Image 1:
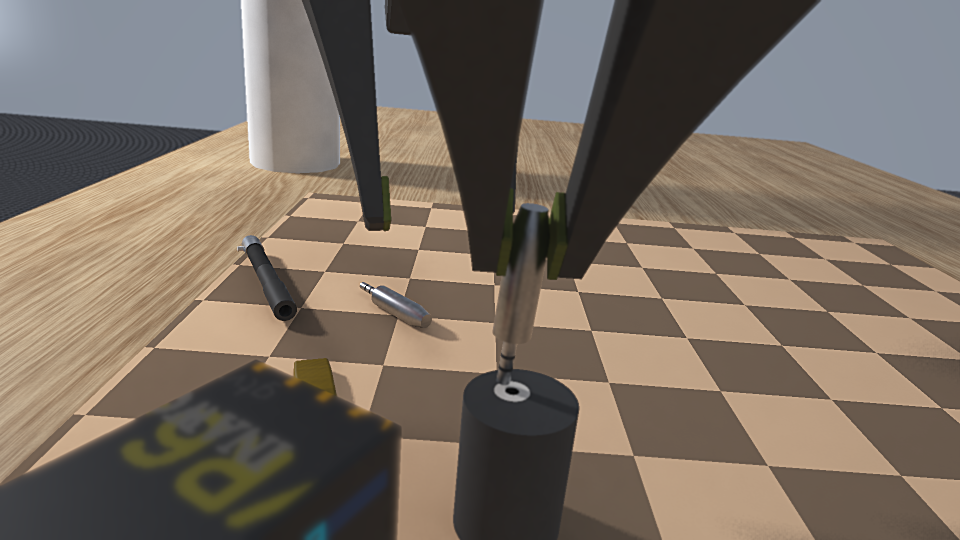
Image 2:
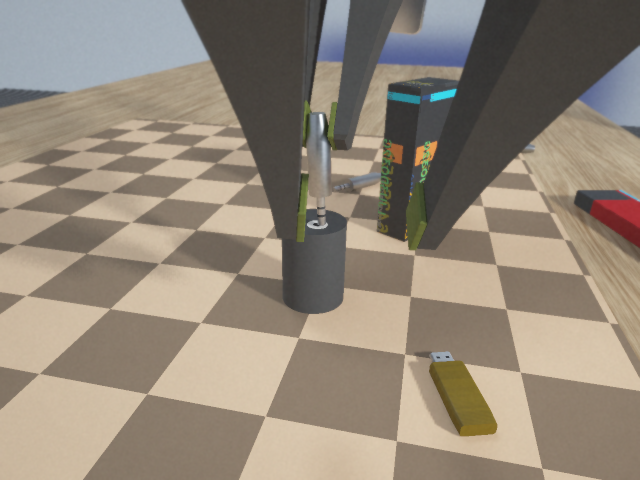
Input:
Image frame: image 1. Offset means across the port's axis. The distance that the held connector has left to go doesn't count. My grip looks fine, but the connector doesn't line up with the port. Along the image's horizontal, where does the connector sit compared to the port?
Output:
To the left of it.
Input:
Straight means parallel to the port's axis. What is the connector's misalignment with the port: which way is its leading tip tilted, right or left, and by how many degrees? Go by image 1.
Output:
Left, 3 degrees
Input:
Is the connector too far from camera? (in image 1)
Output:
Yes
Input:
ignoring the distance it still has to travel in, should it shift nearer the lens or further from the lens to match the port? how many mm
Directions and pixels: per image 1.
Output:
nearer the lens, 1.8 mm
